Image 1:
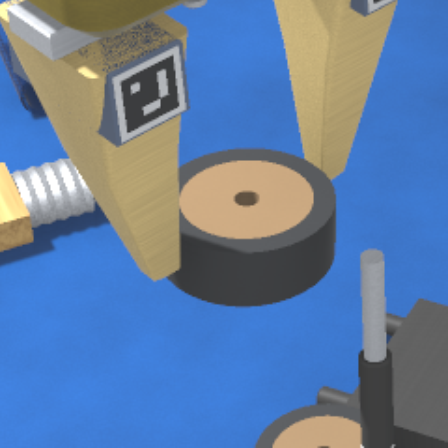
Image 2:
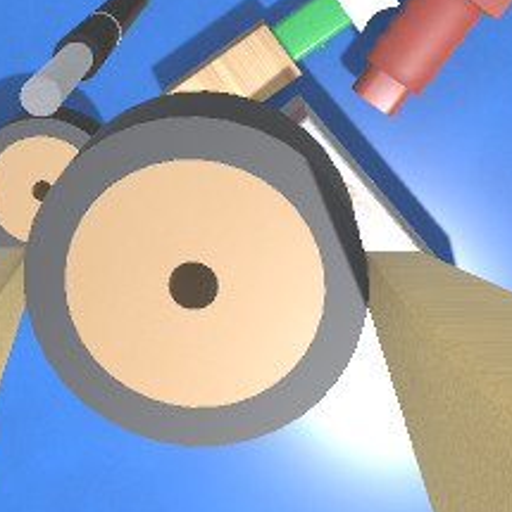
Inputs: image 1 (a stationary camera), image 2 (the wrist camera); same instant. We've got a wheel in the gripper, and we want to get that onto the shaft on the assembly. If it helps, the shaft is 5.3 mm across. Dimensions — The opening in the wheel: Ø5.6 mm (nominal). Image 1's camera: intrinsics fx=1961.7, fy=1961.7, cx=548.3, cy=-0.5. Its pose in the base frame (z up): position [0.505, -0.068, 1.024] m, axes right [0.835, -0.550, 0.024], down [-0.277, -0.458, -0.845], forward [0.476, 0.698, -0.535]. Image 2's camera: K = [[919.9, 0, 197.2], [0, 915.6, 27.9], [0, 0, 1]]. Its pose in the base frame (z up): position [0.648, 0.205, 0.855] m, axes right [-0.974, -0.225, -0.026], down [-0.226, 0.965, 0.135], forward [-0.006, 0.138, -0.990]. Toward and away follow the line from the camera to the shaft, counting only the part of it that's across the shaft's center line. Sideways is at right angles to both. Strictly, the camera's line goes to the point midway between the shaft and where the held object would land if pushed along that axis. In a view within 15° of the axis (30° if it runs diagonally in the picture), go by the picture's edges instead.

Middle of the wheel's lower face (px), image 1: (247, 253)
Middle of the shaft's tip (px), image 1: (372, 256)
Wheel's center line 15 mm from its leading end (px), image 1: (246, 198)
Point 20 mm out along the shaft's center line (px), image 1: (369, 185)
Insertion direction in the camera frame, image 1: [-0.02, 0.84, 0.53]
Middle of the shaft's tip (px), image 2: (40, 96)
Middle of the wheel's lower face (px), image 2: (203, 237)
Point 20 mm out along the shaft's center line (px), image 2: (4, 135)
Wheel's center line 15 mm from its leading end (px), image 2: (193, 285)
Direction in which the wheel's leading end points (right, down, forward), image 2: [0.08, -0.13, 0.99]
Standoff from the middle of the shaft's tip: 2.6 mm
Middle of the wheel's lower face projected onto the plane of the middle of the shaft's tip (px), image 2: (204, 230)
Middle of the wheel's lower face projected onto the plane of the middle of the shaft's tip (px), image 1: (248, 262)
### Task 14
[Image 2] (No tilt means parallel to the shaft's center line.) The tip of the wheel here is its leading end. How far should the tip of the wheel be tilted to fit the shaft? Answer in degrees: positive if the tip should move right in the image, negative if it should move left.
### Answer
-3°
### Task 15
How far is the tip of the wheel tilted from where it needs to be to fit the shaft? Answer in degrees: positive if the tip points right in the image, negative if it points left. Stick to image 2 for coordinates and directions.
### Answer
+3°
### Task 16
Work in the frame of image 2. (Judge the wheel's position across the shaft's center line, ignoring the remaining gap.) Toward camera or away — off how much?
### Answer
9.2 mm away from the camera.
